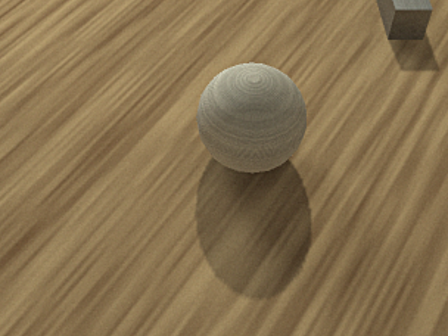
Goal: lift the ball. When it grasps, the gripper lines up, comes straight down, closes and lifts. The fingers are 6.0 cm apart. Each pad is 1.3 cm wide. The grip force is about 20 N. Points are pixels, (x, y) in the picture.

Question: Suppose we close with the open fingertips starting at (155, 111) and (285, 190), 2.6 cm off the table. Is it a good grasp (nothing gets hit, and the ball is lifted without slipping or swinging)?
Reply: No
